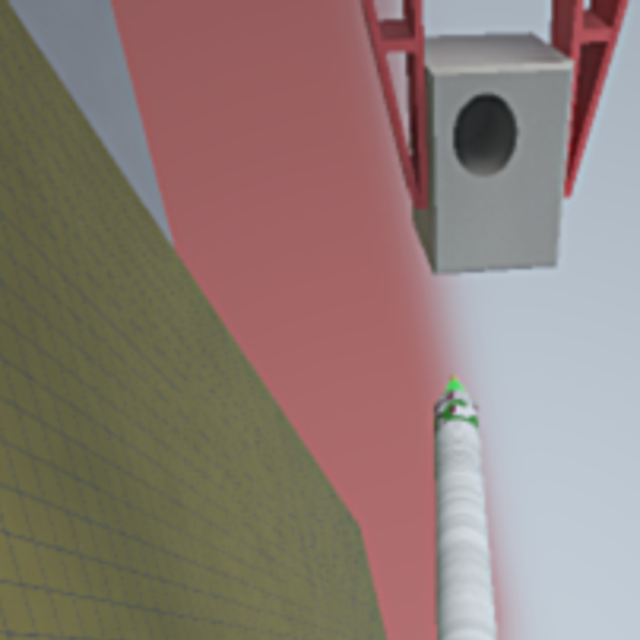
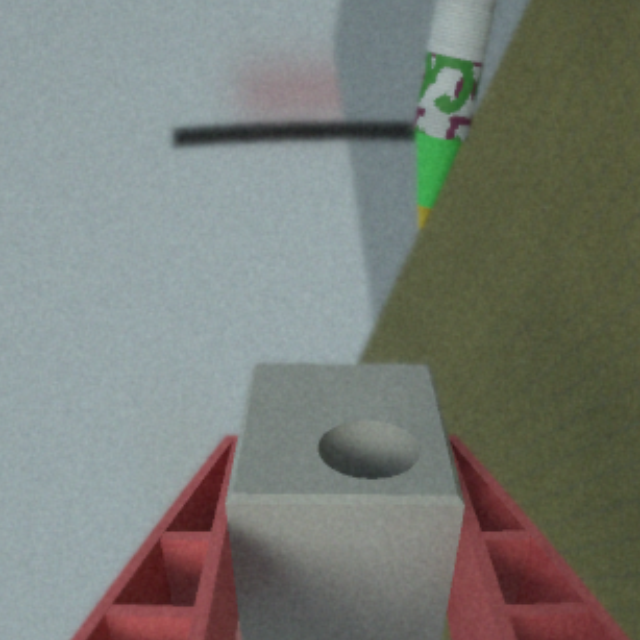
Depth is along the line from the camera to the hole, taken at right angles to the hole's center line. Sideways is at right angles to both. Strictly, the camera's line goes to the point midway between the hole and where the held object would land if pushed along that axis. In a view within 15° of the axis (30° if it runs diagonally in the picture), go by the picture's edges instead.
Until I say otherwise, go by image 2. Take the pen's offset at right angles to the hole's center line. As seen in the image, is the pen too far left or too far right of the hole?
Too far right
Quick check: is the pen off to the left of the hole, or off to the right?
It's off to the right.
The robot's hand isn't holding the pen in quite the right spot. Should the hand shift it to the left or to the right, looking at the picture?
It should shift it to the left.
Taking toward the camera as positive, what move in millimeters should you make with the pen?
37.2 mm
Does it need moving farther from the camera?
No.
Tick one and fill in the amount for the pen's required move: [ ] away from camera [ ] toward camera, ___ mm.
Toward camera, 37.2 mm
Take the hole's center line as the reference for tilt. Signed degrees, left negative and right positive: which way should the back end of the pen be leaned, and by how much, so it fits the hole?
-8°
